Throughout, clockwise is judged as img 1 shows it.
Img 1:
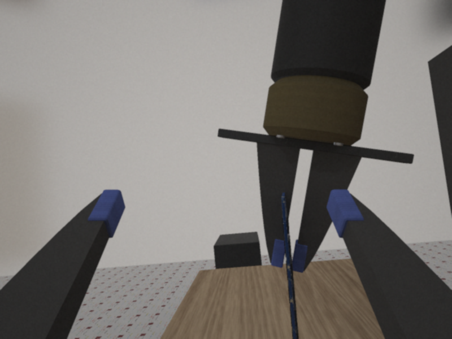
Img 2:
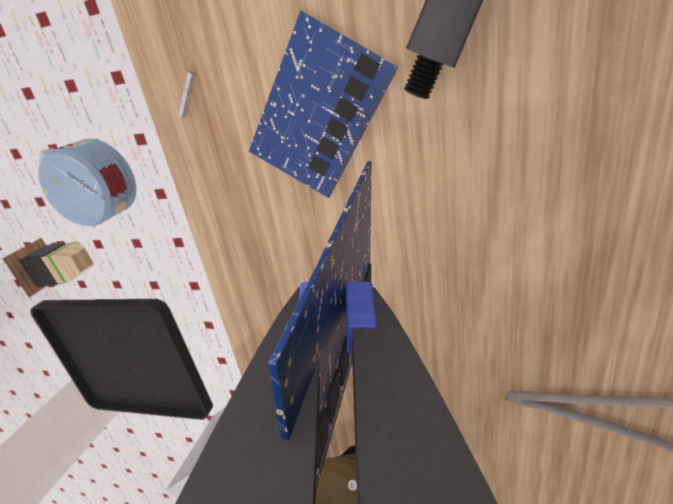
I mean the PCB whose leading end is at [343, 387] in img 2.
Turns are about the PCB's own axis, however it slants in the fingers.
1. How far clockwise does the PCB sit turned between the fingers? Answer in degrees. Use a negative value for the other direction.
-14
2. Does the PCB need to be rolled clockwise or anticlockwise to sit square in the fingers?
Clockwise
